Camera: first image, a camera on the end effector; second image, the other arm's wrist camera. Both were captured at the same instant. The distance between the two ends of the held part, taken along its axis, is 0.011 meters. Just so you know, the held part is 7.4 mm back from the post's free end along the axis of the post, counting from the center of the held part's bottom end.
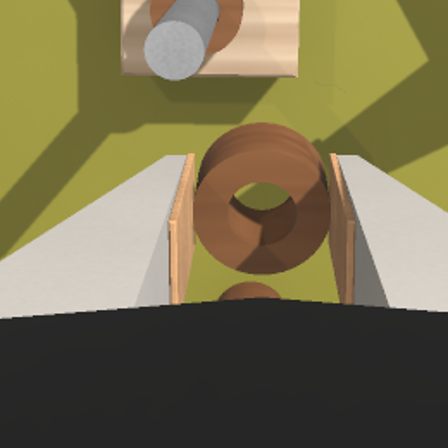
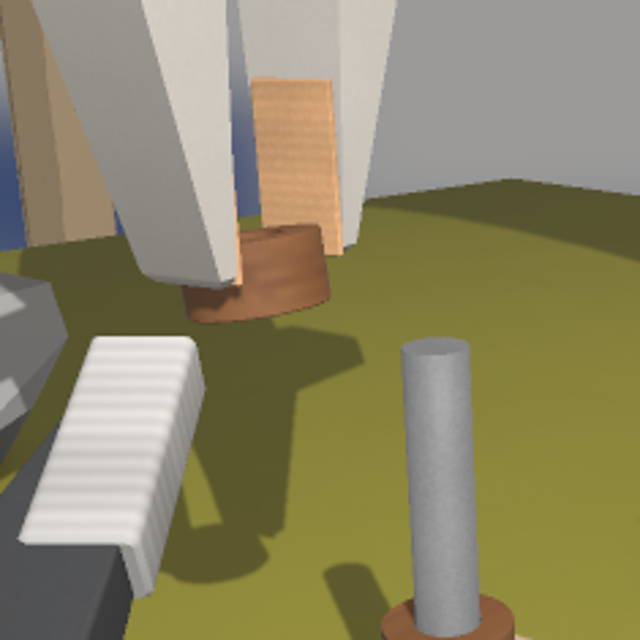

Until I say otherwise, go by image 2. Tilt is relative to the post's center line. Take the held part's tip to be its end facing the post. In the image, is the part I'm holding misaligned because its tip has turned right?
Yes
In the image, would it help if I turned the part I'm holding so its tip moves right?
No
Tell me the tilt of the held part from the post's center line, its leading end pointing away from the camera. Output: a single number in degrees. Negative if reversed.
-4
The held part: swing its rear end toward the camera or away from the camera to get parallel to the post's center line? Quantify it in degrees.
Toward, 4°
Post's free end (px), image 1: (174, 50)
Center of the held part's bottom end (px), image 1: (262, 180)
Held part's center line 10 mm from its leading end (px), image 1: (261, 210)
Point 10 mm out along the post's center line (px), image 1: (167, 62)
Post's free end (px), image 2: (435, 346)
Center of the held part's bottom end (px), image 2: (260, 308)
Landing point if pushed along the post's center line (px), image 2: (263, 355)
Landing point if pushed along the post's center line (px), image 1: (262, 165)
